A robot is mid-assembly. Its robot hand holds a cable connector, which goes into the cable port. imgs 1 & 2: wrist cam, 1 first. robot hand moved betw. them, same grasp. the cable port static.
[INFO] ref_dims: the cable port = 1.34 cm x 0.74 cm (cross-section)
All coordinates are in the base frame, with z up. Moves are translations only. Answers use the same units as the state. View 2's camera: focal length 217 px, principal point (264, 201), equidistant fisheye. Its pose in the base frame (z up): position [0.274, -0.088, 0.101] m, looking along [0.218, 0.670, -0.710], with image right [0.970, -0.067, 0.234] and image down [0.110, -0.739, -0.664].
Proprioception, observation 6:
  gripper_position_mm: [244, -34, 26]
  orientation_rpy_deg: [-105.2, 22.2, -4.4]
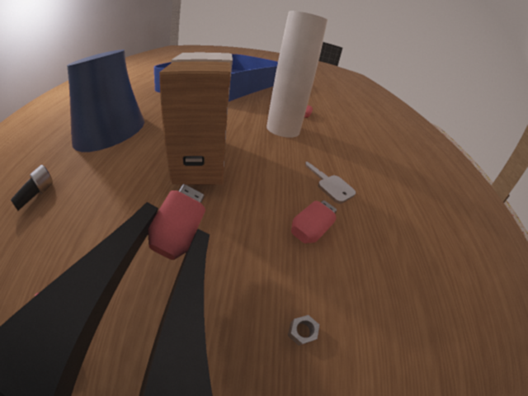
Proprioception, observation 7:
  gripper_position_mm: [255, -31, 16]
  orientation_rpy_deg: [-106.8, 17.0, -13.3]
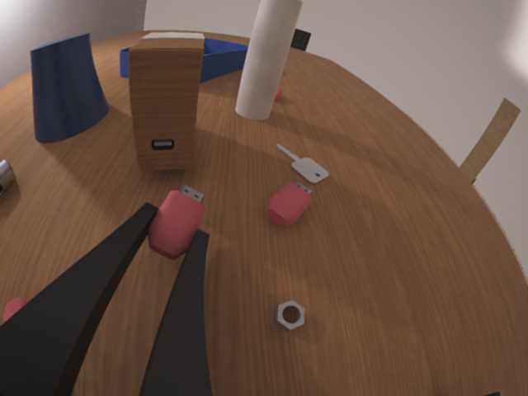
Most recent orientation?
[-106.8, 17.0, -13.3]
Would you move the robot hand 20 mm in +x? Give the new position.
[275, -31, 16]
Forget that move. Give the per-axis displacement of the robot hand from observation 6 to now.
[11, 3, -10]
